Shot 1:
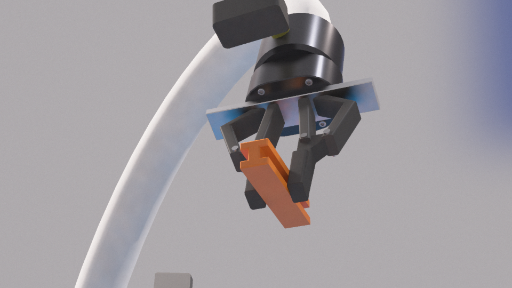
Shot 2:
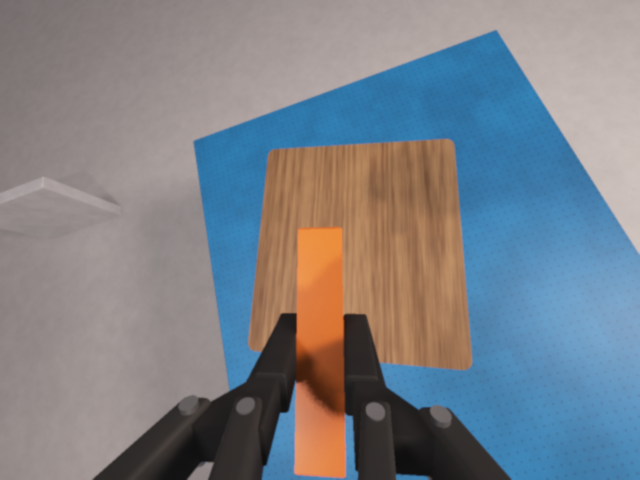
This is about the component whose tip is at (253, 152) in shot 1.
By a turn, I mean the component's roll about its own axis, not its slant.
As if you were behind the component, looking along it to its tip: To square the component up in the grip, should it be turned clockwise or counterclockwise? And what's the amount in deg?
0°
